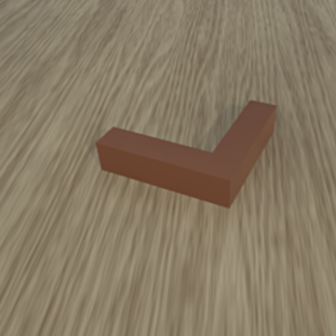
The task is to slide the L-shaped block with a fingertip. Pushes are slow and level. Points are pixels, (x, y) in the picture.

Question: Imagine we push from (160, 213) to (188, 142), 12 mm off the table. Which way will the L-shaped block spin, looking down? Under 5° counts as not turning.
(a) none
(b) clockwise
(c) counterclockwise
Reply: b
